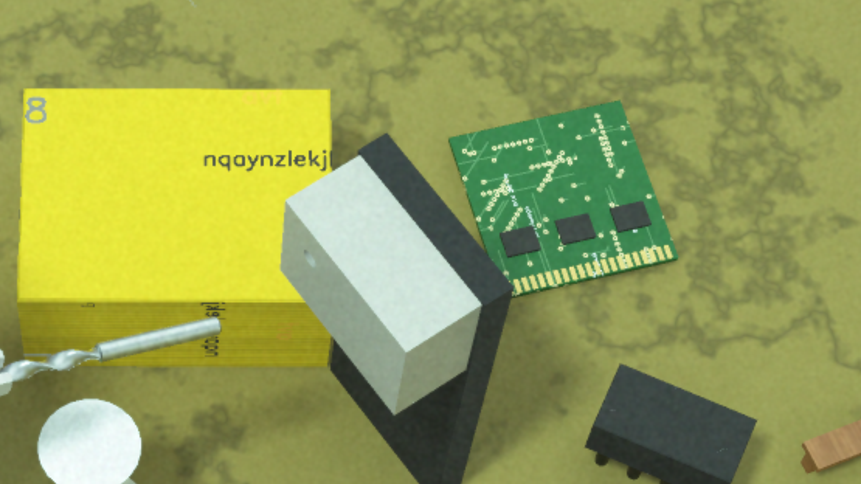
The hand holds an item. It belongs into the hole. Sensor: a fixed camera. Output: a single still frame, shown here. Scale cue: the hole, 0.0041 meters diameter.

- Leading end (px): (218, 325)
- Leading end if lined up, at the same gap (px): (218, 315)
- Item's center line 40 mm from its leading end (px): (28, 369)
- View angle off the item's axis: 71 degrees
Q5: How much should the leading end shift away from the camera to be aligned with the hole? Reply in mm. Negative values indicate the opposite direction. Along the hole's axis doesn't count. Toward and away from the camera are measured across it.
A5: -4.1
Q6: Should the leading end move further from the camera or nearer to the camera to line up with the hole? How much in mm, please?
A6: Nearer, 4.1 mm
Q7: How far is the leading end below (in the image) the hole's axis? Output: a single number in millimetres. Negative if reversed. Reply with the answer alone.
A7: +1.6
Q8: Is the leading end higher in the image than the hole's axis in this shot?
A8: No
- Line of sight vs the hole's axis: 72 degrees
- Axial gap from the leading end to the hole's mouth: 22.3 mm
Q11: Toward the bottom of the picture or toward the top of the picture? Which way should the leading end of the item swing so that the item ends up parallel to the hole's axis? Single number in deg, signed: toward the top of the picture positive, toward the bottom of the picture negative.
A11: +18
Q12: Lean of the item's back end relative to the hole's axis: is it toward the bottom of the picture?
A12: No
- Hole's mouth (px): (310, 259)
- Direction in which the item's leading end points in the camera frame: [0.92, -0.23, 0.31]
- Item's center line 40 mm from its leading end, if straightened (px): (49, 428)
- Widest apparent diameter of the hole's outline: 21 px
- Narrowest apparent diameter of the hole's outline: 6 px
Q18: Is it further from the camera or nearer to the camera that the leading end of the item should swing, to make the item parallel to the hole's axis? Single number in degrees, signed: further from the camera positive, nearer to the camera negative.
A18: -5
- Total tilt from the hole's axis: 18 degrees
